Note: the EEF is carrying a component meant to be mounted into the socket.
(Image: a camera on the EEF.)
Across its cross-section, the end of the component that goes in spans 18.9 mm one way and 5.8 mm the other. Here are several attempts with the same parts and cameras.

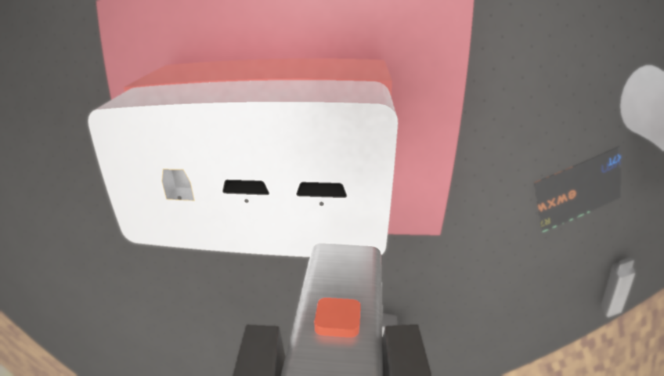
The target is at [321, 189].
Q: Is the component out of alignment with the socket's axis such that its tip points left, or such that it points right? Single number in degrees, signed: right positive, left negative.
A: 2
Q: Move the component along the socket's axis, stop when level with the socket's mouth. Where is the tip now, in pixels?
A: [349, 214]

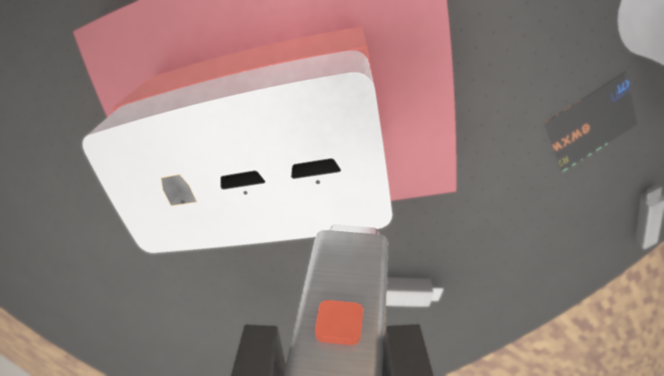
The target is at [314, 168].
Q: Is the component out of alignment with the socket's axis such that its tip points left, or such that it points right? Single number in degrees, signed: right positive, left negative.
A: 6
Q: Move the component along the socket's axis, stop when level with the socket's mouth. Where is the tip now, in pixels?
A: [352, 185]
